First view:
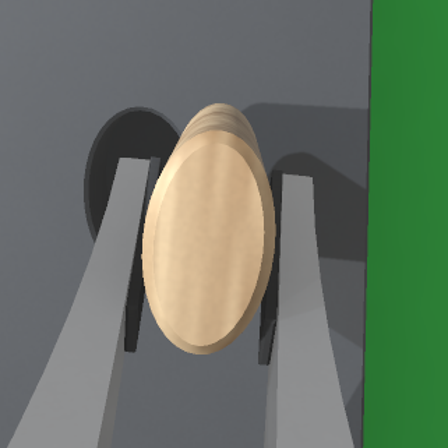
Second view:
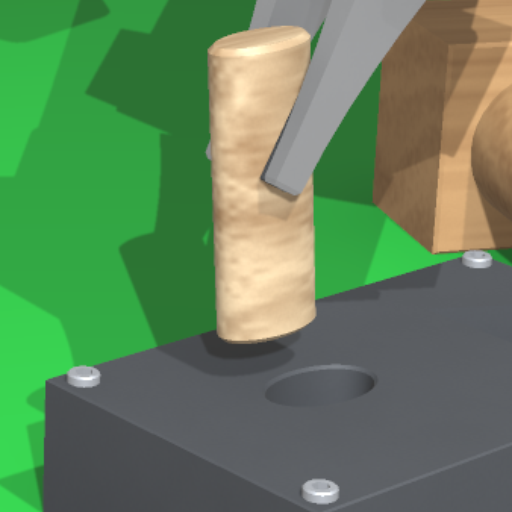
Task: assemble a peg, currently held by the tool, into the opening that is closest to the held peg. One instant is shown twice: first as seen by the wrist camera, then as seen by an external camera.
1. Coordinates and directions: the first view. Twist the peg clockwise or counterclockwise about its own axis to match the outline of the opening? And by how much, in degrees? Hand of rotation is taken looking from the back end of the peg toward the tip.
6° counterclockwise
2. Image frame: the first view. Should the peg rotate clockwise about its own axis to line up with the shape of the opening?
no
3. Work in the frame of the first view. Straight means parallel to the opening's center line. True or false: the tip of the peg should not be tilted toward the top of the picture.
False
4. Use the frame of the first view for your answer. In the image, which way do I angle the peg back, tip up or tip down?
Tip up
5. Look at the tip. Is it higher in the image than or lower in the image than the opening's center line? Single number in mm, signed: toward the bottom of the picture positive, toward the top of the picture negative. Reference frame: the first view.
-4
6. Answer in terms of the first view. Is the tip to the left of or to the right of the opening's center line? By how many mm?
12 mm right
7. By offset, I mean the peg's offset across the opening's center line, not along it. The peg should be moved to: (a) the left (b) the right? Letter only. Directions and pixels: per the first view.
a
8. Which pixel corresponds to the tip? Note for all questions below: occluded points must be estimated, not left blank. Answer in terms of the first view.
(215,180)
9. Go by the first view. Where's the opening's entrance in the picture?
(140,194)
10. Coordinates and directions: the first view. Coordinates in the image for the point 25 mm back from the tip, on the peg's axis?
(213,200)
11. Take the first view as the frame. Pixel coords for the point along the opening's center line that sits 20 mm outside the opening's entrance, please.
(124,219)
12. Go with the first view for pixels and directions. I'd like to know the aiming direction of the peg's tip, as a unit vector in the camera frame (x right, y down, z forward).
[-0.04, -0.13, 0.99]
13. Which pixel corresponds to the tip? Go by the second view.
(266,329)
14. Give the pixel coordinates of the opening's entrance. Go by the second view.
(320,385)
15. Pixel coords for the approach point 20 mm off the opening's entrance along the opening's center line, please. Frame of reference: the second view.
(326,293)
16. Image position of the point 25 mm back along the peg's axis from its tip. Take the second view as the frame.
(263,213)
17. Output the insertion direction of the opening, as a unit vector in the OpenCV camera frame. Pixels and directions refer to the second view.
[-0.04, 0.92, 0.38]
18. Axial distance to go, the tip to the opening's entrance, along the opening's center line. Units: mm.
9 mm
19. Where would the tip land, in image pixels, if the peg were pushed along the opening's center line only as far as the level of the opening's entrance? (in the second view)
(264,371)
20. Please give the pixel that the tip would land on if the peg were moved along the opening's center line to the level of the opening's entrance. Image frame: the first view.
(218,170)
